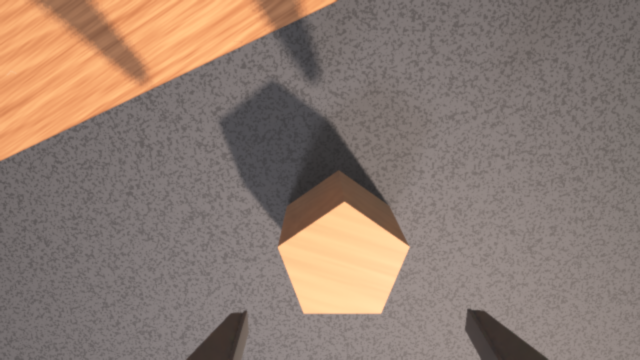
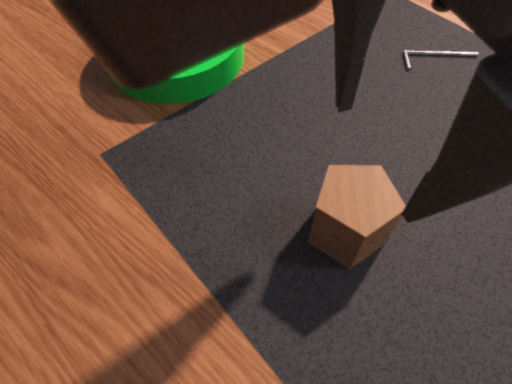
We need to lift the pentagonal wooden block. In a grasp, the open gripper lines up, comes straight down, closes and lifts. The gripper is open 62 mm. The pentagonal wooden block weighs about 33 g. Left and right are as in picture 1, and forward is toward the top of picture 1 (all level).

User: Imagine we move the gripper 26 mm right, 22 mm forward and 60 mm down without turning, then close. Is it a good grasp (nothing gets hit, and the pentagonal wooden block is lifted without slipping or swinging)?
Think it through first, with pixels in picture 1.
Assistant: Open fingertips: (332, 183) and (481, 182)
Their height above the table: 8 mm
Way in: a finger hits the pentagonal wooden block at (333, 221).
Answer: No

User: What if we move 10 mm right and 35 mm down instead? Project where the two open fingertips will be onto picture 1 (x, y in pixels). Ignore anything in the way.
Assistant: (290, 260) and (457, 259)

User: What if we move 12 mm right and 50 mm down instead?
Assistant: (297, 243) and (450, 241)
